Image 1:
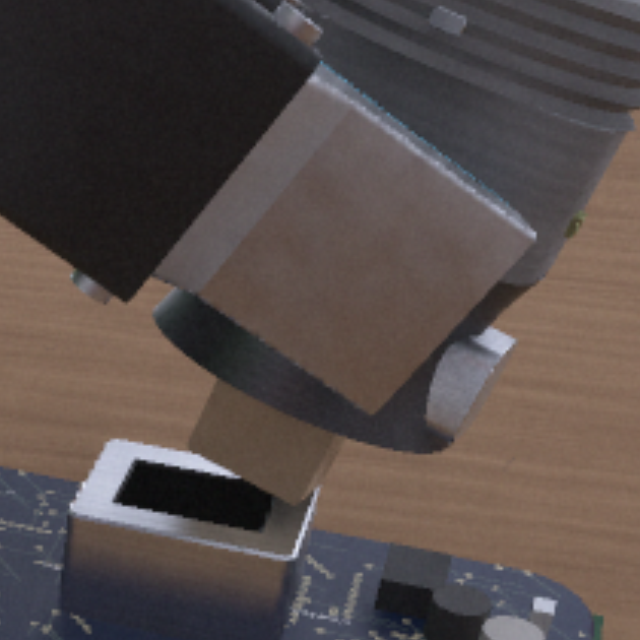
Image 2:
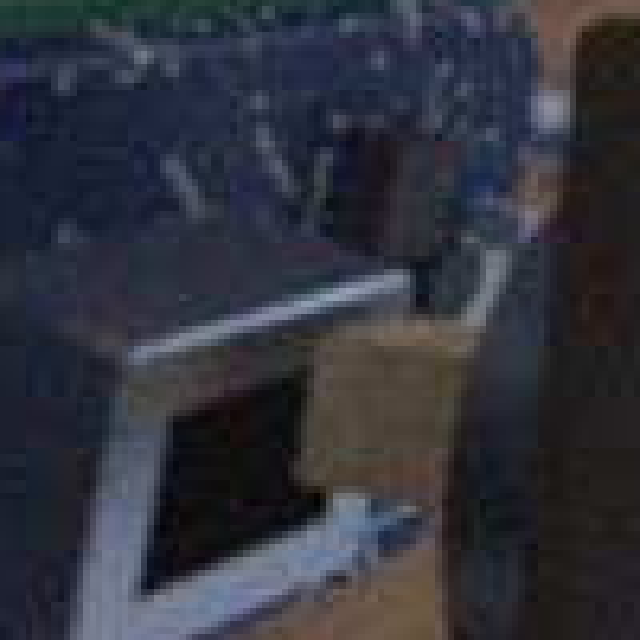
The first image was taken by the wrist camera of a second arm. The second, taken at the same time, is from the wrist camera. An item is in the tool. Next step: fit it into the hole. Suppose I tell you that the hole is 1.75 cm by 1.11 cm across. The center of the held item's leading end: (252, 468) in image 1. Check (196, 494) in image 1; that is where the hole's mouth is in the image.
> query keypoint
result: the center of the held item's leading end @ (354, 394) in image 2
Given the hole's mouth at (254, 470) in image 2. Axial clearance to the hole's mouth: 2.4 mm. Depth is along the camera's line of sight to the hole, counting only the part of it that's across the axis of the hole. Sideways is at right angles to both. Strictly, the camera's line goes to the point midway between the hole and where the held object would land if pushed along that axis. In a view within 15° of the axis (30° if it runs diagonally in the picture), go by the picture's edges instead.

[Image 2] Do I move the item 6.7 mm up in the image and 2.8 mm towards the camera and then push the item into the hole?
Not yet. That move goes the wrong way. Tilt the item's tail end 13 deg down in the image and 9 deg towards the camera, pivoting on its leading end. Roll it 11 deg counterclockwise, as seen from its tail end. Move the item 6.7 mm down in the image and 2.8 mm towards the camera. Then guide it straight in.
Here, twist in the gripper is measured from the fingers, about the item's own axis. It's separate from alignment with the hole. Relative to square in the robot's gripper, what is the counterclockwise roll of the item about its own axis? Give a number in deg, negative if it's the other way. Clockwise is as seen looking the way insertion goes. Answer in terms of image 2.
-26
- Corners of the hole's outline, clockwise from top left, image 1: (136, 460), (276, 487), (260, 530), (115, 501)
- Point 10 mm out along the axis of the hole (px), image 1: (208, 421)
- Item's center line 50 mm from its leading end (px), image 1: (450, 69)
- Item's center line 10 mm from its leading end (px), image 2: (503, 422)
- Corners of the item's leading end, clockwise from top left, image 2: (319, 333), (406, 319), (386, 449), (296, 478)
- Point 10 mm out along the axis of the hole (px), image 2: (380, 534)
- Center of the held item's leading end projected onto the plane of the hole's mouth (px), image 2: (325, 380)
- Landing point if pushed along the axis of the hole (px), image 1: (249, 485)
